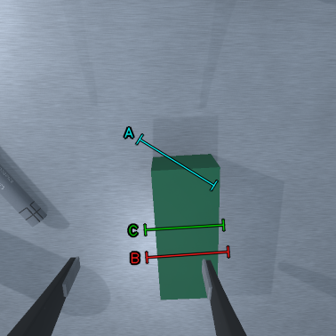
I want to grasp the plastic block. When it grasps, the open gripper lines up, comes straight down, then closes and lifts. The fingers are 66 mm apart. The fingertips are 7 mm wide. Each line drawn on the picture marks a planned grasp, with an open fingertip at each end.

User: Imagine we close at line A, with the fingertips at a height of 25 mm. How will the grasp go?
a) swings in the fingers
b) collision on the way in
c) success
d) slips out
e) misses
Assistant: b
